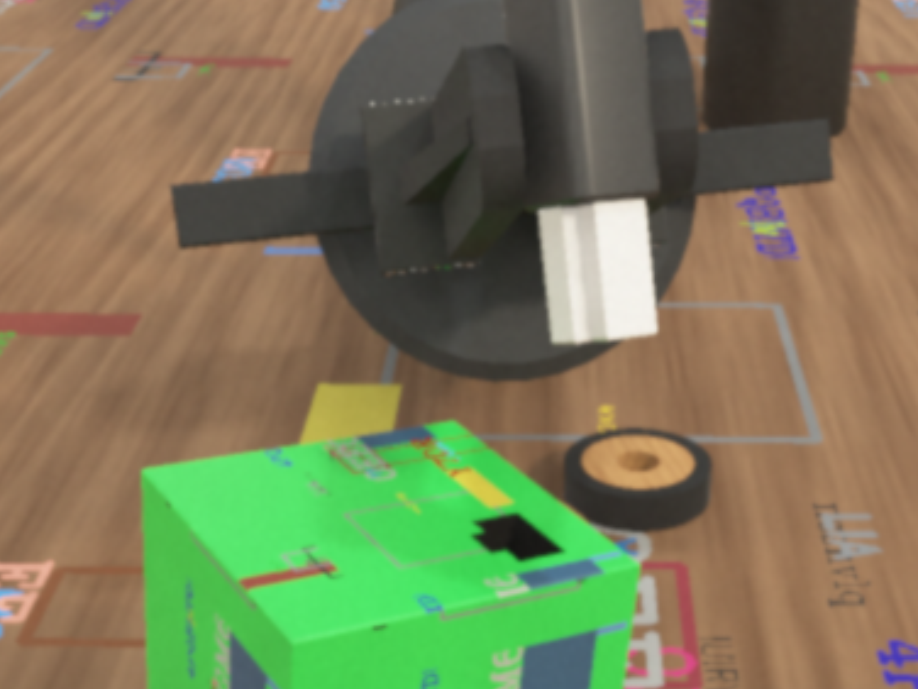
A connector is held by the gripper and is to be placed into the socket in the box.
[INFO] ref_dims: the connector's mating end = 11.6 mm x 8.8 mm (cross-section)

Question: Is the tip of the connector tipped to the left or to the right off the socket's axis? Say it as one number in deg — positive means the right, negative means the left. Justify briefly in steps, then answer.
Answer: Tip at (604, 338)
30 mm back along its center line: (577, 66)
If it were straight, that would be at (636, 69)
The difference has a component of 58.7 px to the left
At about 9.23 px/mm, that's 58.7 / 9.23 = 6.4 mm
Its back end leans asin(6.4 / 30) = 12° that way, so its tip points to the right
=> +12
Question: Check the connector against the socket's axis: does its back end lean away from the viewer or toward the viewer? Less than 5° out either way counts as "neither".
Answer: away
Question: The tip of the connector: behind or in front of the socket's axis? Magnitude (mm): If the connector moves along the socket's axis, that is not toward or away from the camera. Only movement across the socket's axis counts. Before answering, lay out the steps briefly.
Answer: Tip at (604, 338), socket at (518, 536)
Gap along the axis ≈ 31.5 mm
Pushed straight in, it lands at (575, 578)
Its miss has a component of 35.7 px toward the viewer
Scale that way ≈ 3.69 px/mm
Offset = 35.7 / 3.69 = 9.7 mm
=> in front, 9.7 mm
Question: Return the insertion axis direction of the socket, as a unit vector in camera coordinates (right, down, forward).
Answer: [-0.10, 0.88, 0.47]
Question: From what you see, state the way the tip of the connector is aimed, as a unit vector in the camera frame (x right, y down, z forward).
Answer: [0.11, 0.98, 0.18]
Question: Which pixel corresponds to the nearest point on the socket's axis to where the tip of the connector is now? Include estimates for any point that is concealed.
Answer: (541, 303)
